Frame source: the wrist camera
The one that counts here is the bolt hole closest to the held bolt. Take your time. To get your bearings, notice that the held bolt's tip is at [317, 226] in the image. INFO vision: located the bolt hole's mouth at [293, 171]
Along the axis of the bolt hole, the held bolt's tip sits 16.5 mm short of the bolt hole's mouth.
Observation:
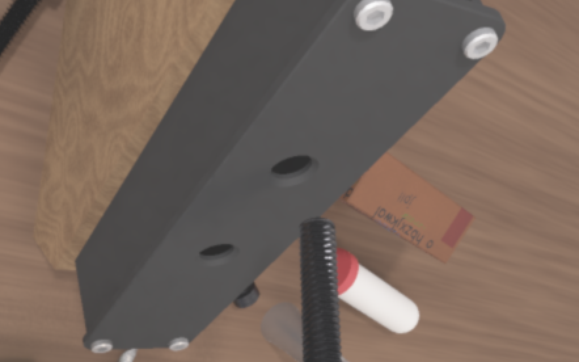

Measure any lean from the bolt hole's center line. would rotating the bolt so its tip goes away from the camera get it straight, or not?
no
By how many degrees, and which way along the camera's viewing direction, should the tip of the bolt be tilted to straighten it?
5° toward the camera
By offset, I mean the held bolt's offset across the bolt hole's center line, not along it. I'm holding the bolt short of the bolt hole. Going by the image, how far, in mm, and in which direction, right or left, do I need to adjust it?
1 mm, left
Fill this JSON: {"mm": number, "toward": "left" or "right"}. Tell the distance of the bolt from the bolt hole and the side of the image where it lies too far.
{"mm": 1, "toward": "right"}
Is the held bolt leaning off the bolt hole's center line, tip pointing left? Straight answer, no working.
No
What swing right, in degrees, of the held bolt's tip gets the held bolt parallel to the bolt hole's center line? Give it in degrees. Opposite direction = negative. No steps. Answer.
-13
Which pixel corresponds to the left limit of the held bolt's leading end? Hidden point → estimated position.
[299, 228]
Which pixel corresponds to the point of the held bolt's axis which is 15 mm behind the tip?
[319, 289]
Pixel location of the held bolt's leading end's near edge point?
[314, 216]
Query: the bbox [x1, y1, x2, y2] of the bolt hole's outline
[272, 158, 313, 183]
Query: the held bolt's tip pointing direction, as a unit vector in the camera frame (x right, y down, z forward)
[0.00, -0.90, 0.43]
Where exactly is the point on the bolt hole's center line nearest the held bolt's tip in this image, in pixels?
[312, 234]
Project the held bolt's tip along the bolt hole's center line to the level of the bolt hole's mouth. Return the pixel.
[297, 162]
